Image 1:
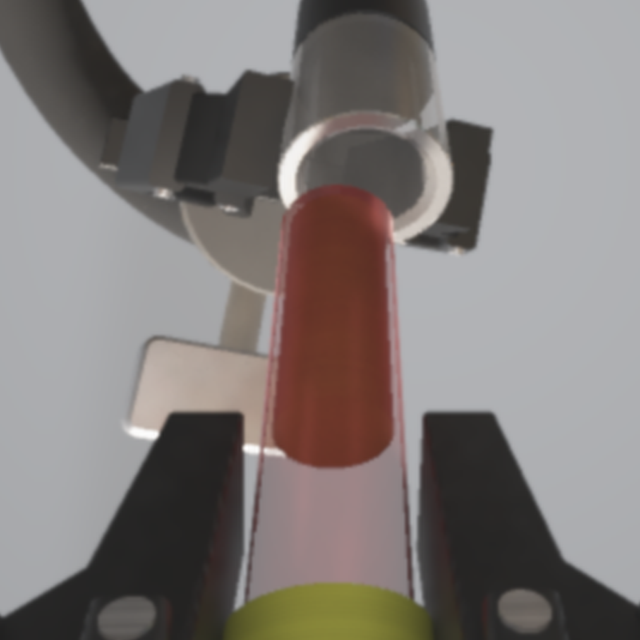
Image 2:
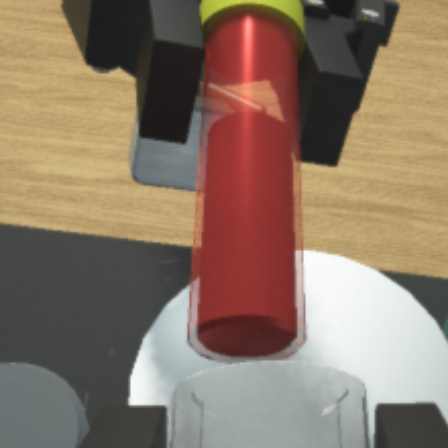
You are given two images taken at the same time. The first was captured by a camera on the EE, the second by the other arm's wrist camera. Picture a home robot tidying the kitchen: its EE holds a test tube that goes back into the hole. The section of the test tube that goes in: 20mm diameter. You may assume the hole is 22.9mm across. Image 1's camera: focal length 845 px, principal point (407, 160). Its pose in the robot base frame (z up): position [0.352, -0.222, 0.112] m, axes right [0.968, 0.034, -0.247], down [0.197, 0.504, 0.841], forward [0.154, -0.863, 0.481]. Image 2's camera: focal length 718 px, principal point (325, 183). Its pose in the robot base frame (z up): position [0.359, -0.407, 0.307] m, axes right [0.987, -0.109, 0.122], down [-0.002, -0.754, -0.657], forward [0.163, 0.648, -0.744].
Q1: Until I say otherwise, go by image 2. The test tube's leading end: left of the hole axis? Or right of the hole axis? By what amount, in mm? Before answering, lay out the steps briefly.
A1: Tip at (247, 345), hole at (270, 394)
Gap along the axis ≈ 6.7 mm
Pushed straight in, it lands at (246, 384)
Its miss has a component of 24.0 px left
Scale that way ≈ 6.08 px/mm
Offset = 24.0 / 6.08 = 3.9 mm
Answer: Left, 3.9 mm
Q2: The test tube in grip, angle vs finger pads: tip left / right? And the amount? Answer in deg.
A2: 0°
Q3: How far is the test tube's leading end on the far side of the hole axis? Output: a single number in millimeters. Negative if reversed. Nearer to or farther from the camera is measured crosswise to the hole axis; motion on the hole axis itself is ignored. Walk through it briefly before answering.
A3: Image 2: tip at (247, 345), hole at (270, 394)
Image 1: tip at (337, 224), hole at (366, 184)
Let g be the gap along the axis, d the offset away from image 2's camera, and s the offset to the right in image 2
s ≈ -3.9 mm
In image 2 it looks 7.9 mm out along the axis: 0.95 g - 0.31 d - 0.01 s = 7.9
In image 1 it looks 7.1 mm out along the axis: 0.63 g - 0.74 d + 0.22 s = 7.1
Solving: g = 6.6 mm, d = -5.1 mm
Answer: -5.1
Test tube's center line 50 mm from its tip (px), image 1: (332, 472)
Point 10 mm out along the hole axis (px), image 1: (366, 220)
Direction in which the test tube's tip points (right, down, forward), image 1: [-0.05, -0.60, 0.80]
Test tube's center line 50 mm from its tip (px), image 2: (250, 115)
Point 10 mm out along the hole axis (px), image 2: (270, 338)
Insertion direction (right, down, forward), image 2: [0.05, 0.82, -0.56]
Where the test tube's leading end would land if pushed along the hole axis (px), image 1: (338, 200)
